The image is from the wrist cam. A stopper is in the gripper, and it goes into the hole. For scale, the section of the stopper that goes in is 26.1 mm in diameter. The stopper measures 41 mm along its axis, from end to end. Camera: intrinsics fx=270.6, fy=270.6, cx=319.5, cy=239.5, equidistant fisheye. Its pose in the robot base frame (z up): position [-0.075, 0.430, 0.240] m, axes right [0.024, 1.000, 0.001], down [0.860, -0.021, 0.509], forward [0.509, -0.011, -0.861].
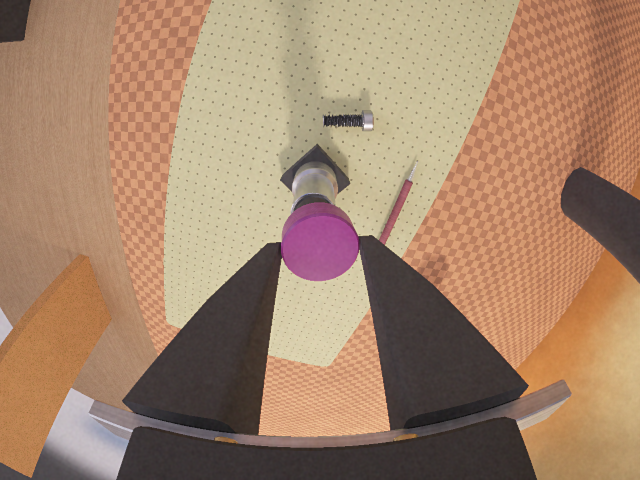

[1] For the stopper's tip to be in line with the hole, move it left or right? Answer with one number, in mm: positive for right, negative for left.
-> -0.1

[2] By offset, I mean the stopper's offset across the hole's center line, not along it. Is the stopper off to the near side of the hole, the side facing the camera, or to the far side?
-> near

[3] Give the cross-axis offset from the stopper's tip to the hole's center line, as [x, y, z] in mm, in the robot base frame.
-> [5.3, -0.5, 0.0]

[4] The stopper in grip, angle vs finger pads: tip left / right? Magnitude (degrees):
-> Left, 6°

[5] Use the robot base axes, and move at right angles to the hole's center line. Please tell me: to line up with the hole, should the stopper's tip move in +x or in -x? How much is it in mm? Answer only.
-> +x, 5.3 mm

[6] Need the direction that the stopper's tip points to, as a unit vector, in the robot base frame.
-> [0.03, -0.10, -0.99]

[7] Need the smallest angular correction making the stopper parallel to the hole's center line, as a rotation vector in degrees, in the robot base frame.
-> [6, 2, 0]

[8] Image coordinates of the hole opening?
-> [313, 214]

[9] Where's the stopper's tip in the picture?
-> [313, 215]

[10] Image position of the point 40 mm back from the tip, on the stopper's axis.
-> [320, 249]

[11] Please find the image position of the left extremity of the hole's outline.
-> [293, 213]

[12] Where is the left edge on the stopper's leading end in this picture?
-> [294, 215]

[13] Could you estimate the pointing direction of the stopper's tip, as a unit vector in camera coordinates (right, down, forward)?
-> [-0.10, -0.48, 0.87]

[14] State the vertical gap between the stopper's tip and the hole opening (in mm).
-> 11.7 mm

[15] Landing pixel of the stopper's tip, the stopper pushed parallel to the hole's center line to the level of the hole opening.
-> [314, 207]
